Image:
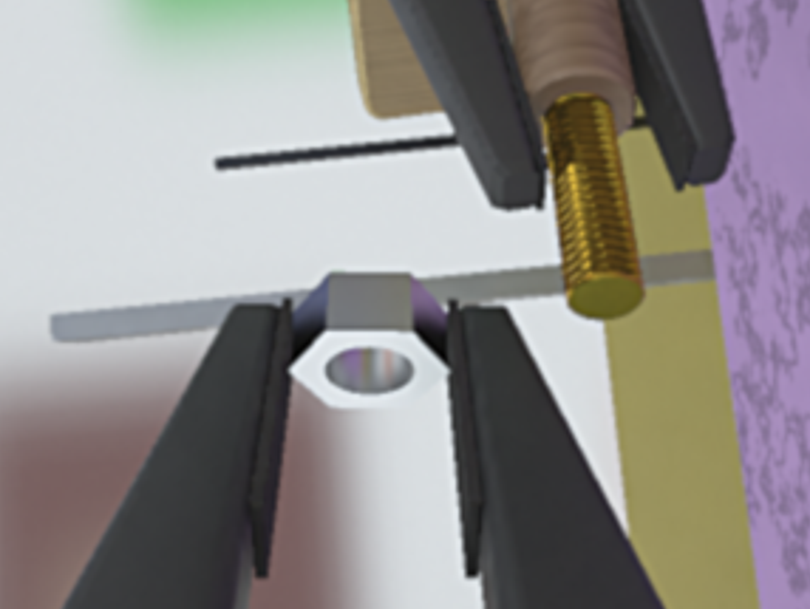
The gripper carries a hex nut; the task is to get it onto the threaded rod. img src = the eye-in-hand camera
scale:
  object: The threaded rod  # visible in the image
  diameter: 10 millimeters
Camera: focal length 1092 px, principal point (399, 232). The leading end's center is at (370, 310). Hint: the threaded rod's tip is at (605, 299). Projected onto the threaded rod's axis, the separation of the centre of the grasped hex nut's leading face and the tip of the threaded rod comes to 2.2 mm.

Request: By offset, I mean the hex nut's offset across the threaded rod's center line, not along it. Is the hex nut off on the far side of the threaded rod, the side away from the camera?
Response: No

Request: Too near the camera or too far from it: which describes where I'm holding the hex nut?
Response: Too near the camera.
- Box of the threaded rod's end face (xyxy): [566, 275, 645, 322]
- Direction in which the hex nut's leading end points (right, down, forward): [0.00, -0.77, 0.64]
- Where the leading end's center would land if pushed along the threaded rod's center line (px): (370, 295)
